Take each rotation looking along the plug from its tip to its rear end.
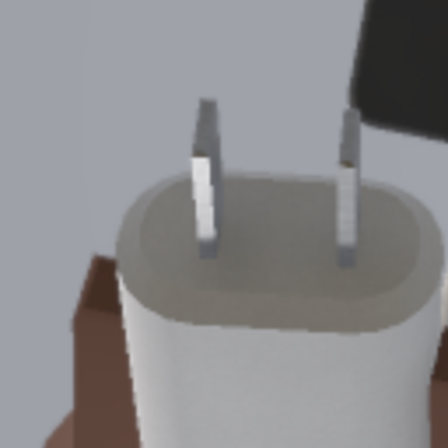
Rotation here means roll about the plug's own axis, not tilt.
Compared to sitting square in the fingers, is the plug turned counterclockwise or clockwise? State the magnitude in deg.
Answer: counterclockwise, 10°
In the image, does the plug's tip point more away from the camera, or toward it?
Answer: toward
